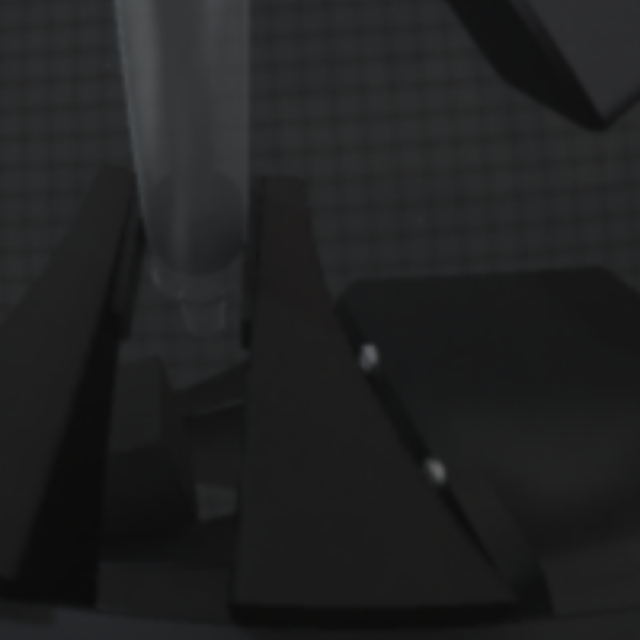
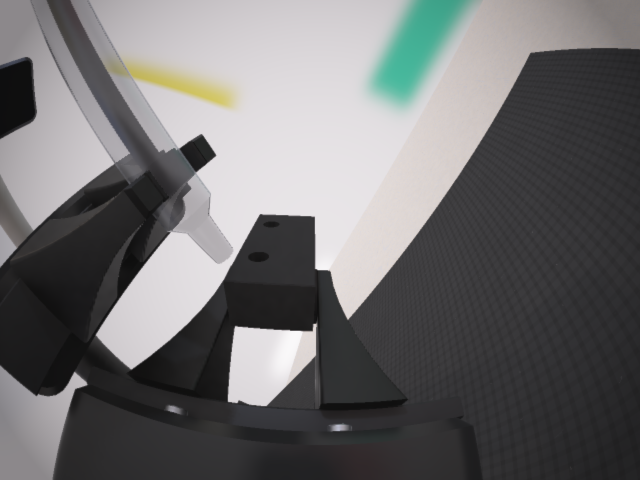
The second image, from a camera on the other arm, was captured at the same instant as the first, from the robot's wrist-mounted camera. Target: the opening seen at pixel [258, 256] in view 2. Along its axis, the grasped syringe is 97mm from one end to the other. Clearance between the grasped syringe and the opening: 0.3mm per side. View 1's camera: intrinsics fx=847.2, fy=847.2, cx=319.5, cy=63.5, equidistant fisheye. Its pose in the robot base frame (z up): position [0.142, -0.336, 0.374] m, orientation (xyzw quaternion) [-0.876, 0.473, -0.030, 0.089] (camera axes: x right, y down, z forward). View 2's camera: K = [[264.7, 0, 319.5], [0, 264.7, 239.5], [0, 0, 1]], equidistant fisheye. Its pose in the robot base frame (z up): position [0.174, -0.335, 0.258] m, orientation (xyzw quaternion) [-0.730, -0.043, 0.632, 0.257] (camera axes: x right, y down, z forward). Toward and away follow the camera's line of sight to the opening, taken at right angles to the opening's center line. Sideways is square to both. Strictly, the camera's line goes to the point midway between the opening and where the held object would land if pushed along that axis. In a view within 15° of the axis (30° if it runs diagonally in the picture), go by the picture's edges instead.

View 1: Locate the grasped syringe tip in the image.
(205, 321)
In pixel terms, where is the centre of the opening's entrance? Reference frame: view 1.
(65, 434)
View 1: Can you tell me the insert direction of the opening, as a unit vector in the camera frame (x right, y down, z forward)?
[0.22, 0.96, 0.19]
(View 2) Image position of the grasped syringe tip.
(224, 255)
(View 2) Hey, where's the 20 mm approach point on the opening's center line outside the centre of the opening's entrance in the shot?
(256, 190)
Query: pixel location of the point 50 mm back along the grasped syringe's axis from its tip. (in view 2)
(85, 55)
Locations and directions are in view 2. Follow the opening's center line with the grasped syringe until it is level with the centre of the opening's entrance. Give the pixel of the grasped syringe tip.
(231, 304)
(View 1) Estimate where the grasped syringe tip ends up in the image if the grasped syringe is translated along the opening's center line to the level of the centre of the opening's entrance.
(231, 402)
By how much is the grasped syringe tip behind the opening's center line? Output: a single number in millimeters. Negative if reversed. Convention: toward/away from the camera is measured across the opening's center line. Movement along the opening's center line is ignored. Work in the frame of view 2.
-21.4
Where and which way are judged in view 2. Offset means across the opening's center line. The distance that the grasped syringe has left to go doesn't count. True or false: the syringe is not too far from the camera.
True
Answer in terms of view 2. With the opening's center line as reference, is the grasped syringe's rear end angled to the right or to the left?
Left
